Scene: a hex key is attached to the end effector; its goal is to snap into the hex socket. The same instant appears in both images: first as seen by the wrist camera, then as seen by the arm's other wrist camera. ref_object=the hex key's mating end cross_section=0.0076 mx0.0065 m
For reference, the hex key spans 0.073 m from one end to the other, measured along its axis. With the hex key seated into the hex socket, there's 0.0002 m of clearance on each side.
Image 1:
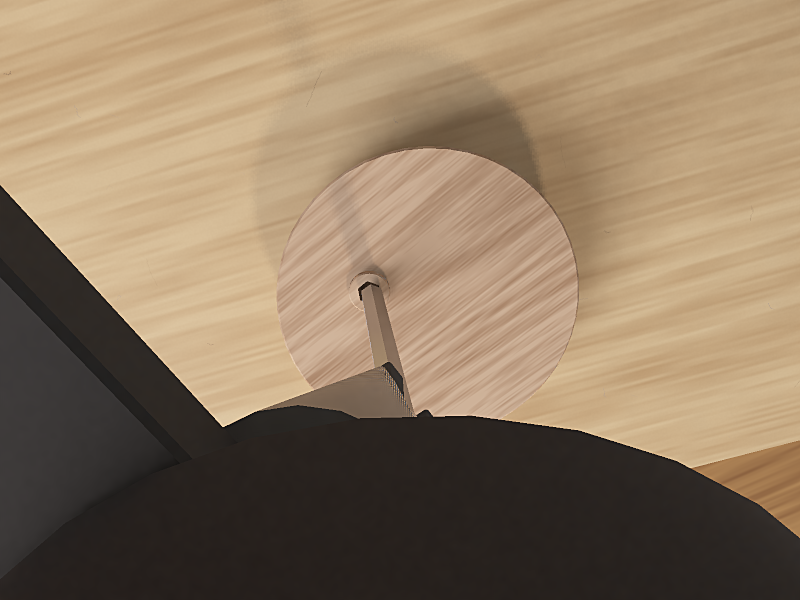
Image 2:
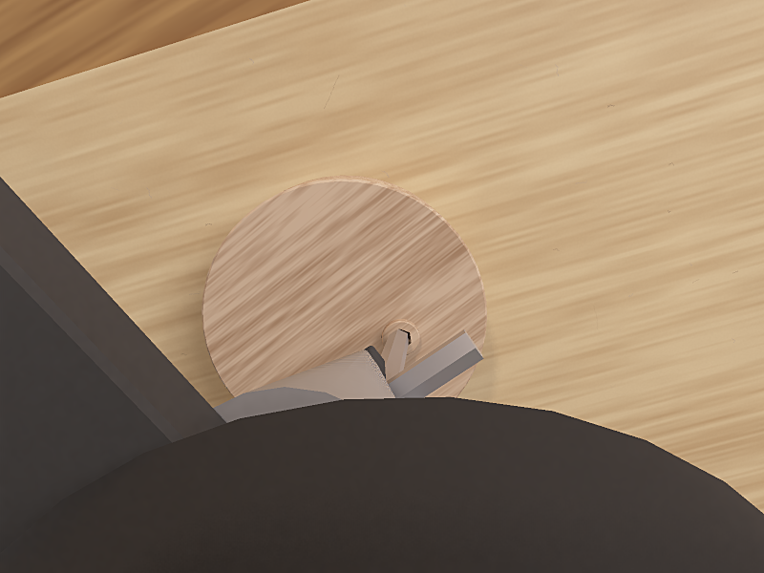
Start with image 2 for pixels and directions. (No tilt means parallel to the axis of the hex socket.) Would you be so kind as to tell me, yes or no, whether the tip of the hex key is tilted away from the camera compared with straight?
Yes
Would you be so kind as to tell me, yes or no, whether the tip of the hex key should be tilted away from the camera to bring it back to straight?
No
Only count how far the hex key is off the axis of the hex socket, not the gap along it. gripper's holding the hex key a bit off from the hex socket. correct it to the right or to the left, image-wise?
to the right
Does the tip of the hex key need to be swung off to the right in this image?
No.
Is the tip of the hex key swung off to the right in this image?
Yes.
